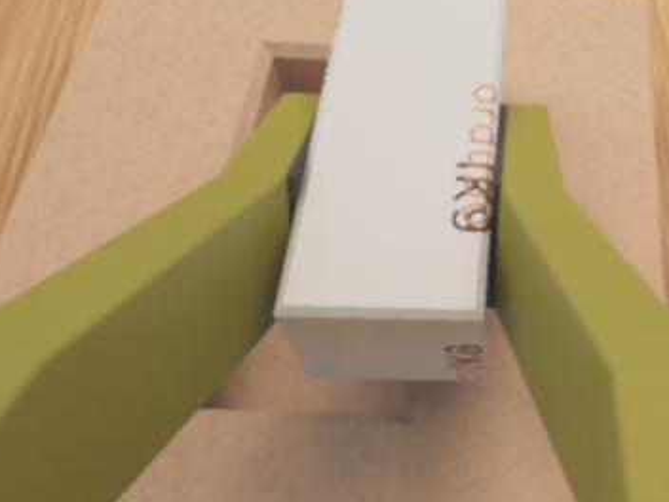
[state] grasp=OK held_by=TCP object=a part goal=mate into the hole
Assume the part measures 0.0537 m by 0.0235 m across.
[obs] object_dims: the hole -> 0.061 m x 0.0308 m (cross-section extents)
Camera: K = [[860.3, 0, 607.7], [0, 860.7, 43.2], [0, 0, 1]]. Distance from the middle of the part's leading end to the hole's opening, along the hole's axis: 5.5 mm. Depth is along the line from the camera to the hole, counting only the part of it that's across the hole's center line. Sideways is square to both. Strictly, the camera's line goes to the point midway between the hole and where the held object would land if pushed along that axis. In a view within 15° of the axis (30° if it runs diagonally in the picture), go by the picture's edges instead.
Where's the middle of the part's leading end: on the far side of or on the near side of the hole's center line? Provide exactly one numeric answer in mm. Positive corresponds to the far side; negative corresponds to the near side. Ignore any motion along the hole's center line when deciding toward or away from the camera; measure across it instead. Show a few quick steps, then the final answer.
Leading end at [419, 204], hole at [327, 207]
Gap along the axis ≈ 5.5 mm
Pushed straight in, it lands at [421, 219]
Its miss has a component of 35.5 px to the near side
Scale that way ≈ 5.58 px/mm
Offset = 35.5 / 5.58 = 6.4 mm
Final answer: -6.4
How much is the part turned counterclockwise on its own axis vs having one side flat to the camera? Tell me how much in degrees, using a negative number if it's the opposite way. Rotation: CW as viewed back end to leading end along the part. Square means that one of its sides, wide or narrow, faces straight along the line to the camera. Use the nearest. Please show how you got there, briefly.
Across its leading end, its midline runs from [349, 201] to [488, 206]
Square to the camera, that would run from [348, 216] to [488, 192]
So it's rolled about 13° clockwise
Final answer: -13
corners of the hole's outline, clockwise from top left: [270, 50], [442, 59], [400, 408], [173, 405]
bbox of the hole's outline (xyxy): [173, 50, 442, 408]
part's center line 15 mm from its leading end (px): [413, 157]
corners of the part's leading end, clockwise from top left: [373, 65], [498, 72], [476, 375], [318, 373]
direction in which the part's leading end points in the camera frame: [-0.11, 0.60, 0.79]
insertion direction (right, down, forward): [-0.11, 0.60, 0.79]
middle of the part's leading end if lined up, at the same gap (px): [322, 192]
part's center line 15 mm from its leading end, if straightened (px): [413, 157]
